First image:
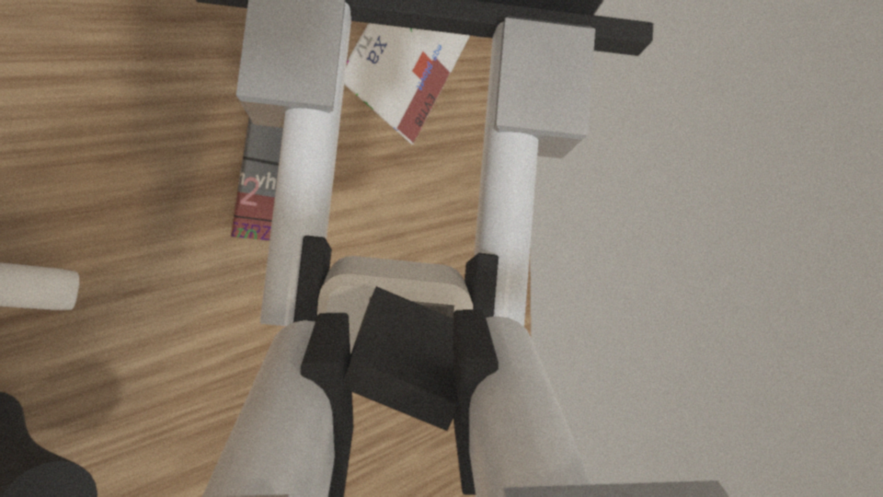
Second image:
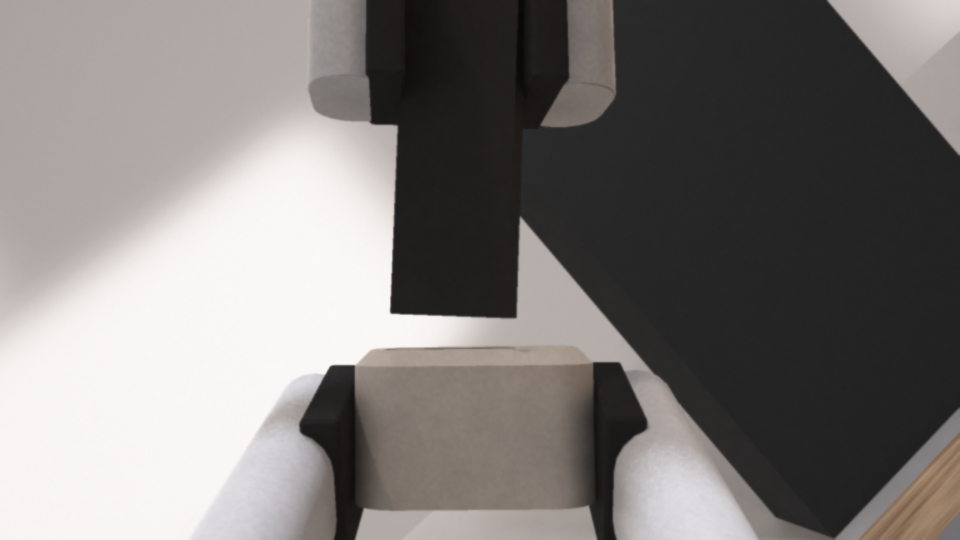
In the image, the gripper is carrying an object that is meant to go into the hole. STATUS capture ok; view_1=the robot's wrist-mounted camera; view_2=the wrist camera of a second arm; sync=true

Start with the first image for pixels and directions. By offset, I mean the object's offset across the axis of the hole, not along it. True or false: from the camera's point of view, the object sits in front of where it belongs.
True

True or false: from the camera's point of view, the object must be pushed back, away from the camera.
True

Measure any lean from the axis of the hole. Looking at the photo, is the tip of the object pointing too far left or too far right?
It's pointing too far right.

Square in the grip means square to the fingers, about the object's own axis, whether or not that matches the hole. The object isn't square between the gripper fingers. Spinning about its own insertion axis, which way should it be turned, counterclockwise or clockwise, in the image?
counterclockwise

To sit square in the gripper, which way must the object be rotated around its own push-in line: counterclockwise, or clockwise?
It must be rotated counterclockwise, by 24.5 degrees.

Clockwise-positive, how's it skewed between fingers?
+24.5°

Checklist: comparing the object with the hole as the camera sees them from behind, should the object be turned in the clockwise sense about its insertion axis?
No
